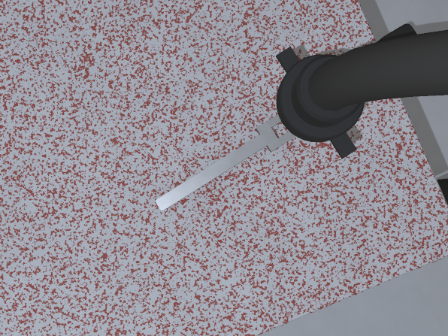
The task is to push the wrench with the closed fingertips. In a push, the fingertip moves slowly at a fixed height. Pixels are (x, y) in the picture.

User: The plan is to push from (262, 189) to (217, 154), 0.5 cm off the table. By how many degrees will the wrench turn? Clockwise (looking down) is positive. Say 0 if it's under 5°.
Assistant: 0
